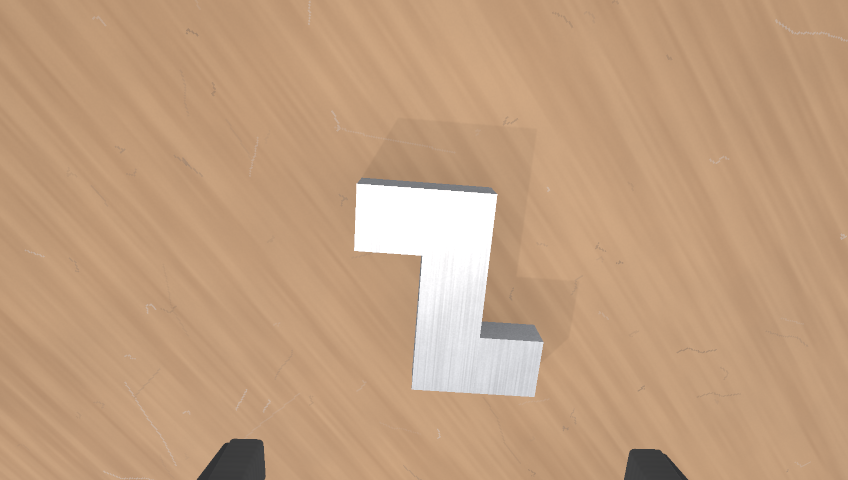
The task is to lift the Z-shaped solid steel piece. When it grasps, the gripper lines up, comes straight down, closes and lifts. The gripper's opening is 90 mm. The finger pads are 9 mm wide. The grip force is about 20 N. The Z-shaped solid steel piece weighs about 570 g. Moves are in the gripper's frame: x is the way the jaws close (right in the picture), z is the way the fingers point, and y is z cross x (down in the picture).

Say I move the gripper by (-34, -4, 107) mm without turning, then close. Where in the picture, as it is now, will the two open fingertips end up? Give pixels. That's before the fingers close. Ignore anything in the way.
(264, 281) and (456, 287)

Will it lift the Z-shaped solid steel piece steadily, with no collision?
No

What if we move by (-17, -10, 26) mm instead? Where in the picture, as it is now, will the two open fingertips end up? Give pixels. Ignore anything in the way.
(233, 363) and (536, 372)

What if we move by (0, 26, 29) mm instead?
(298, 458) and (573, 465)
